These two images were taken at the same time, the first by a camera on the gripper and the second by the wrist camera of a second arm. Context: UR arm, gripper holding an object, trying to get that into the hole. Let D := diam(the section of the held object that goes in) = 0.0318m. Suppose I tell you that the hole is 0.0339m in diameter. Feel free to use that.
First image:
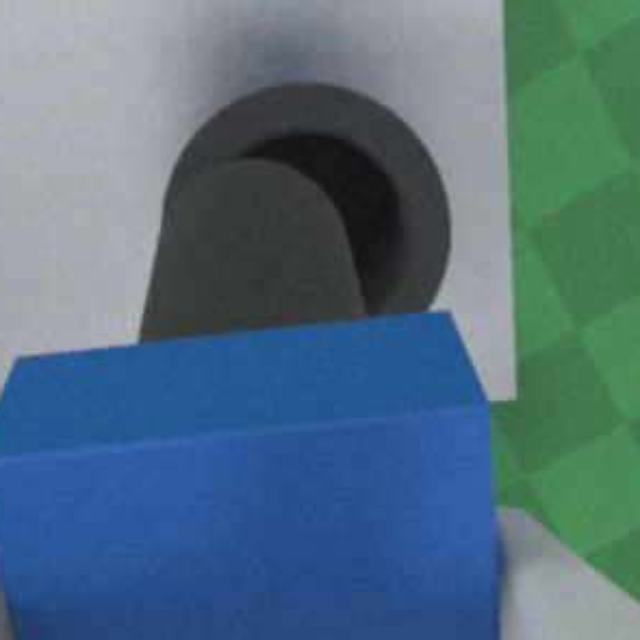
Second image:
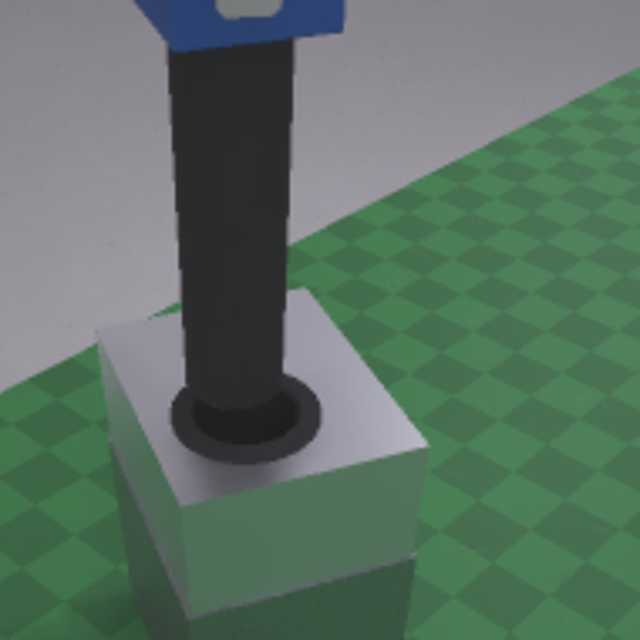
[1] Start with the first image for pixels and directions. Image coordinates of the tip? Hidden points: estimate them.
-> [253, 254]
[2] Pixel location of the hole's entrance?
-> [306, 238]
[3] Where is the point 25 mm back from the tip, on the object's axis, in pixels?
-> [254, 297]
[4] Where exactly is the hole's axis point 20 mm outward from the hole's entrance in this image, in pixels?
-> [307, 271]
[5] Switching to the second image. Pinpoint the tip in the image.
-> [234, 383]
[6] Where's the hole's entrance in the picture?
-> [246, 410]
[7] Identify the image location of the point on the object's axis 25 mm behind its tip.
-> [233, 316]
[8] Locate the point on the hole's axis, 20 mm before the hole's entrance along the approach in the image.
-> [244, 356]
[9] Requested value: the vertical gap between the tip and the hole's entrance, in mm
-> 4.4
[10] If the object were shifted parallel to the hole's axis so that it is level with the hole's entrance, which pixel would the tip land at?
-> [234, 395]
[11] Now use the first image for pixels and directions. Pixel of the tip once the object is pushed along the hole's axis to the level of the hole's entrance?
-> [253, 247]
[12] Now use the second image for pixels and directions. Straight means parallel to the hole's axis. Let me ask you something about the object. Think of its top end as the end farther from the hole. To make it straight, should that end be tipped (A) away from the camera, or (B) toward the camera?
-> A
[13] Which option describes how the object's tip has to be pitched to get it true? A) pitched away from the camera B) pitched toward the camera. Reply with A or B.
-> B
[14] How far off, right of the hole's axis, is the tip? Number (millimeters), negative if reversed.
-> -3.6
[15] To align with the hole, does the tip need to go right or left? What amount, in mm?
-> 3.6 mm right
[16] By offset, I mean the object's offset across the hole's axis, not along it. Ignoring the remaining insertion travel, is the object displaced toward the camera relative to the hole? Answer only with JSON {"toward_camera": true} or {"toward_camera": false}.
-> {"toward_camera": false}
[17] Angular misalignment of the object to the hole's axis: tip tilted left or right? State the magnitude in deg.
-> 1.0° left
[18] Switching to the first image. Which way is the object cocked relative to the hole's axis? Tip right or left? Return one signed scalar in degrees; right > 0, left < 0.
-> -2.0
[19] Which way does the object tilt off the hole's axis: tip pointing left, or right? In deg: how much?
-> 2.0° left
